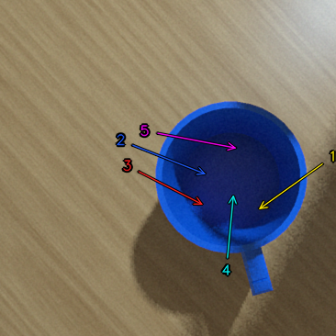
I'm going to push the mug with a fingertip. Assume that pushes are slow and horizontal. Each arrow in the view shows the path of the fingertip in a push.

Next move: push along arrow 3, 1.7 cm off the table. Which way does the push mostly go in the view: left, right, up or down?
right

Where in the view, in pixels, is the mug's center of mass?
(233, 187)

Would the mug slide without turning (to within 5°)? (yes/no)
no
